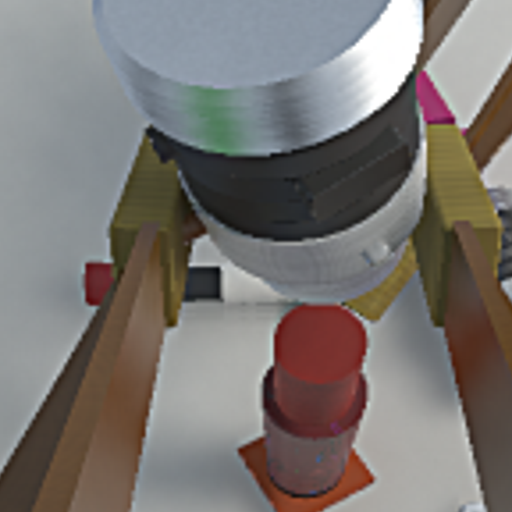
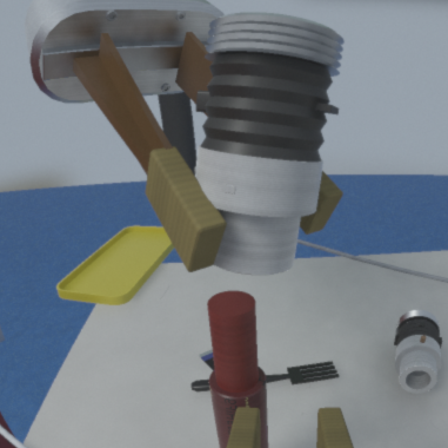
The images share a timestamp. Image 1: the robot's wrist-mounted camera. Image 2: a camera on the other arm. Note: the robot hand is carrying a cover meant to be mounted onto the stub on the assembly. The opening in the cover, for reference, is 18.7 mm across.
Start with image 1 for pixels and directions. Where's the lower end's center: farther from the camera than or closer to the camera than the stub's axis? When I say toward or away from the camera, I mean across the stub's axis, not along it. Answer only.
Farther
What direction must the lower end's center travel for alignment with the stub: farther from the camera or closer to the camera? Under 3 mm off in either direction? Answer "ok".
Closer
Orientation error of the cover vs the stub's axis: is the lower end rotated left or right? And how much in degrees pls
Right, 9 degrees
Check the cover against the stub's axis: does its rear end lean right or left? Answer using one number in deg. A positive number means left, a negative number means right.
9
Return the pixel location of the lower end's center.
(326, 232)
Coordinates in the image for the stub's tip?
(320, 341)
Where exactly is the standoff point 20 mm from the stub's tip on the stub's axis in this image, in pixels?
(324, 304)
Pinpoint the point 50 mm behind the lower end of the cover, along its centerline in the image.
(276, 61)
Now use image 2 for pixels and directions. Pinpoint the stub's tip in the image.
(231, 302)
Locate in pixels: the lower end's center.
(248, 257)
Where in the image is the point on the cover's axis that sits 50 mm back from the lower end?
(268, 90)
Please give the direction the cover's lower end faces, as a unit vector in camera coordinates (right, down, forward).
[-0.13, 0.95, 0.27]
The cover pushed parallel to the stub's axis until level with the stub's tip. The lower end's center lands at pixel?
(251, 319)
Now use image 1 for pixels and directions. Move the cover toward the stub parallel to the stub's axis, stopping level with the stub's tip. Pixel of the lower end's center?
(322, 282)
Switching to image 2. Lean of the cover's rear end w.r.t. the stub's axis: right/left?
Right
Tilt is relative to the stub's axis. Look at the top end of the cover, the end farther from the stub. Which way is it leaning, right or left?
Right
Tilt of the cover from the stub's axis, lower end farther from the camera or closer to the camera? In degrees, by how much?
Closer, 5 degrees
